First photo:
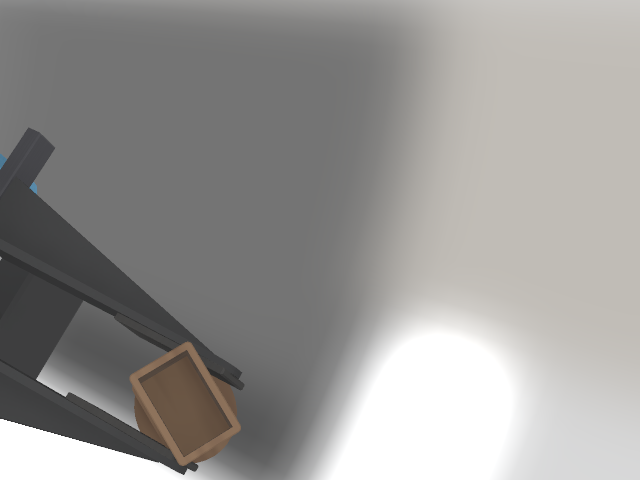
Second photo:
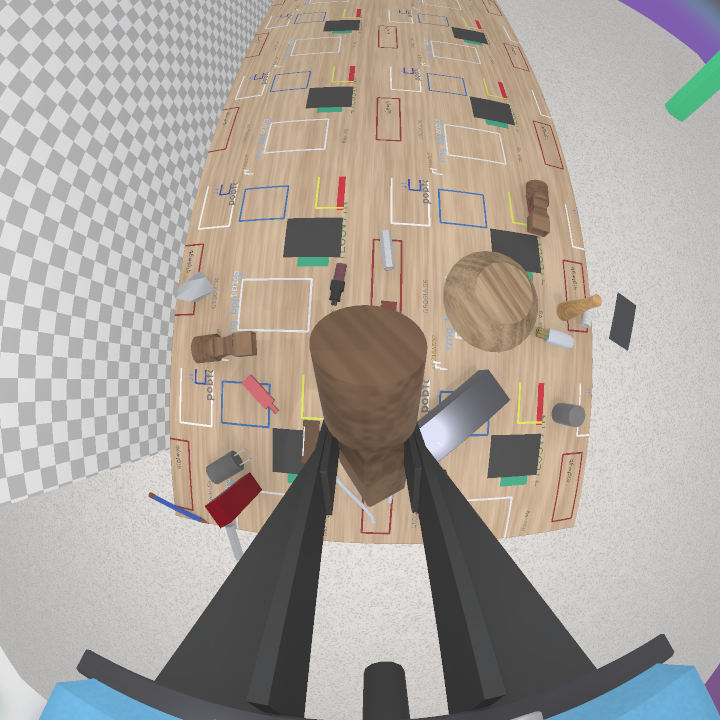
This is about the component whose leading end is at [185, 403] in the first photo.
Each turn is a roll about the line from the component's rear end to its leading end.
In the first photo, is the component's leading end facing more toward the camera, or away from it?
toward
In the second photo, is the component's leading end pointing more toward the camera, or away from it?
away
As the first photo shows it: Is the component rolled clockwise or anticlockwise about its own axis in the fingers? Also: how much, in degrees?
clockwise, 29°
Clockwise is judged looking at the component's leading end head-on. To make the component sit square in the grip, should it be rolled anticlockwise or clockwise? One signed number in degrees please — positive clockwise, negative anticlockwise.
-29
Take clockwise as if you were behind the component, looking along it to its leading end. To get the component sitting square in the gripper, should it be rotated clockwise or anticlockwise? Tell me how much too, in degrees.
clockwise, 29°
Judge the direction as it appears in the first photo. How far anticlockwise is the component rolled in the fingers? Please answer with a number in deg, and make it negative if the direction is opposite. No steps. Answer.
-29
